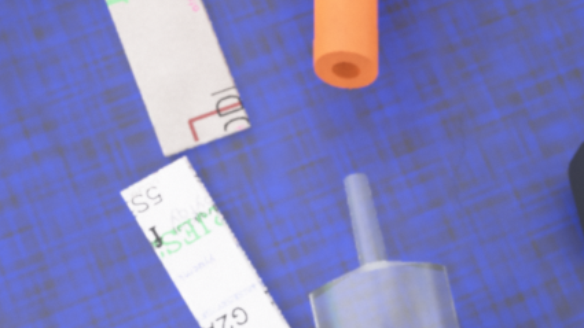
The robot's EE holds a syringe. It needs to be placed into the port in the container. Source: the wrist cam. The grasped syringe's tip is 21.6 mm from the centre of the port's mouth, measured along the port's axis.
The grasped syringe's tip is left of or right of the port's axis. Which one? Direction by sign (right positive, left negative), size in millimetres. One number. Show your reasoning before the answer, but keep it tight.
Leading end at [355, 178], port at [346, 70]
Gap along the axis ≈ 21.6 mm
Pushed straight in, it lands at [355, 51]
Its miss has a component of 9.1 px right
Scale that way ≈ 5.97 px/mm
Offset = 9.1 / 5.97 = 1.5 mm
Answer: 1.5

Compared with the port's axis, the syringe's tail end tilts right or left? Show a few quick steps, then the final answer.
Leading end at [355, 178]
20 mm back along its center line: [381, 297]
If it were straight, that would be at [355, 299]
The difference has a component of 26.6 px right
At about 6.3 px/mm, that's 26.6 / 6.3 = 4.2 mm
Its tail end leans asin(4.2 / 20) = 12° that way, so its leading end points left
Answer: Right

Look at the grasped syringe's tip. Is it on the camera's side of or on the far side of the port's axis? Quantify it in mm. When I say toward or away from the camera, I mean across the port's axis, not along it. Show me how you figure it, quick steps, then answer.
Leading end at [355, 178], port at [346, 70]
Gap along the axis ≈ 21.6 mm
Pushed straight in, it lands at [355, 51]
Its miss has a component of 19.7 px towards the camera
Scale that way ≈ 3.55 px/mm
Offset = 19.7 / 3.55 = 5.5 mm
Answer: Camera's side, 5.5 mm
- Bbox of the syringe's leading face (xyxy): [344, 173, 366, 182]
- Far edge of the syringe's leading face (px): [355, 182]
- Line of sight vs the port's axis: 58 degrees
